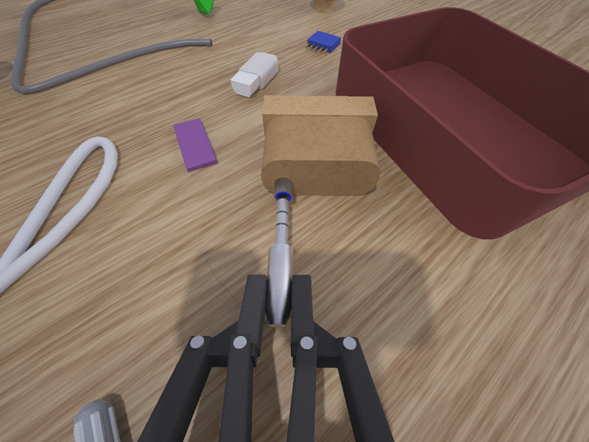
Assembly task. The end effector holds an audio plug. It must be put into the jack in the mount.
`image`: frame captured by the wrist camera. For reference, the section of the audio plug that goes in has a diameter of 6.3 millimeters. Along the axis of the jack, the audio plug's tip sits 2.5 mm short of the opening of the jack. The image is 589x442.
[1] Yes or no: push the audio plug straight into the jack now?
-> Yes. It's lined up and straight, so push it straight in.
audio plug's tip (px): (283, 200)
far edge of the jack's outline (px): (283, 200)
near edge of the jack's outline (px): (283, 193)
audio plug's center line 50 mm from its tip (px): (279, 288)
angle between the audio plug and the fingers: 20°
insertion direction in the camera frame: [0.01, -0.86, 0.51]
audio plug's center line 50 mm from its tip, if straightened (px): (279, 288)
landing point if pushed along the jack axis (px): (283, 197)
